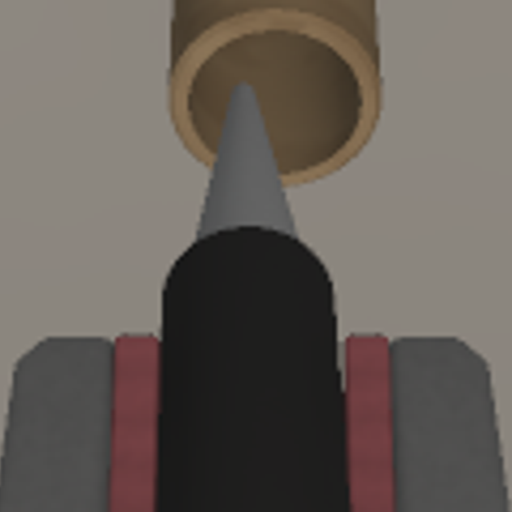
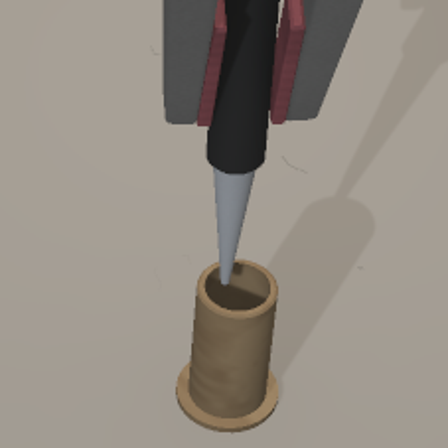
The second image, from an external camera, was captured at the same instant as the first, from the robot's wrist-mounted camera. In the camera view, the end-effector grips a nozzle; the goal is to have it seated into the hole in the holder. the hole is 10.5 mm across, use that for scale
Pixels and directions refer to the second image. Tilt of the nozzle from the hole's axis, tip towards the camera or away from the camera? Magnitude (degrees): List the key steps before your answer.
Tip at (225, 282)
50 mm back along its center line: (246, 20)
If it were straight, that would be at (247, 48)
The difference has a component of 30.4 px away from the camera
At about 4.59 px/mm, that's 30.4 / 4.59 = 6.6 mm
Its tail end leans asin(6.6 / 50) = 8° that way, so its tip points towards the camera
Answer: 8° towards
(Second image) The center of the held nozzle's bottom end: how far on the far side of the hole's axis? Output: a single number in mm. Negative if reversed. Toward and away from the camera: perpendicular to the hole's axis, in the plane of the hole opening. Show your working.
The second image: tip at (225, 282), hole at (237, 286)
The first image: tip at (243, 93), hole at (275, 103)
Let g be the gap along the axis, d the offset away from the second image's camera, and s the offset to the right in the second image
s ≈ -2.1 mm
In the second image it looks 0.6 mm out along the axis: 0.68 g + 0.73 d = 0.6
In the first image it looks -0.6 mm out along the axis: 0.55 g - 0.82 d + 0.15 s = -0.6
Solving: g = 0.3 mm, d = 0.5 mm
Answer: 0.5
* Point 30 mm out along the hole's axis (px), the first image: (278, 424)
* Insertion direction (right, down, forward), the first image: [0.00, -0.57, 0.82]
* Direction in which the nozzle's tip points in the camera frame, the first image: [-0.01, -0.45, 0.89]
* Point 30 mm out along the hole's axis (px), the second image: (251, 152)
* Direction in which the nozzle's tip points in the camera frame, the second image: [0.02, 0.74, 0.67]
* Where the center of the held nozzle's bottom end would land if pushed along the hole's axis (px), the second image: (224, 283)
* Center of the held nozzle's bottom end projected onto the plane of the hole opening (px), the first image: (243, 91)
